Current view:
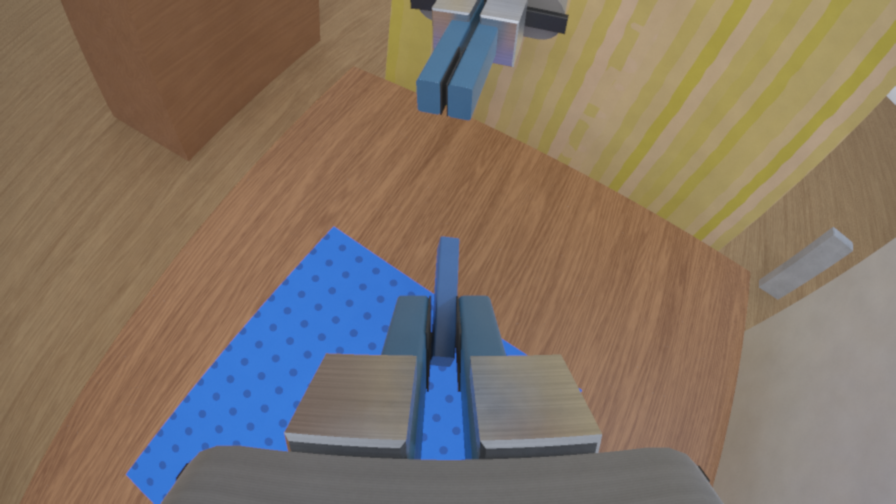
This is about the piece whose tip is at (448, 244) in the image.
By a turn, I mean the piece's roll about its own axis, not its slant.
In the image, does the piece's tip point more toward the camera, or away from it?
Away
